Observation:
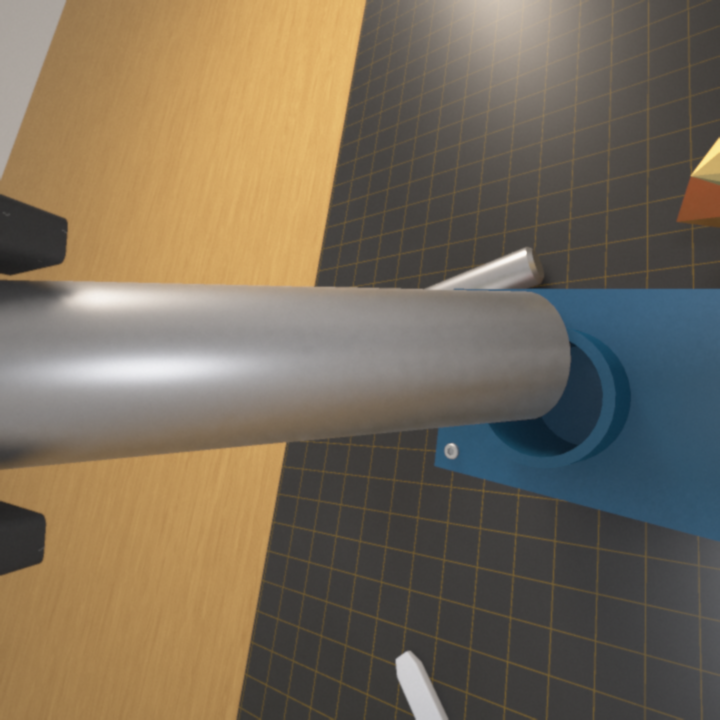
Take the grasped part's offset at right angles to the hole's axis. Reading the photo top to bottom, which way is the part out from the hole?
Toward the top

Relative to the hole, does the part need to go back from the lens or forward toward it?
Back from the lens, 1.3 mm.

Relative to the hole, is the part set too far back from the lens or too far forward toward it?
Too far forward toward the lens, 1.3 mm.

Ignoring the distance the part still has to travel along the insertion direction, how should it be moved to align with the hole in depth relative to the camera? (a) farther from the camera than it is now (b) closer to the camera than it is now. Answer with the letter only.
a

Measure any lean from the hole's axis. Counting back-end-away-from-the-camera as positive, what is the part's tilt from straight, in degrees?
27 degrees

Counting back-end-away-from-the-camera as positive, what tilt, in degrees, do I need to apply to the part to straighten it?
-27 degrees

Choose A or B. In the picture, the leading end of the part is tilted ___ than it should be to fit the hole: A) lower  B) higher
B
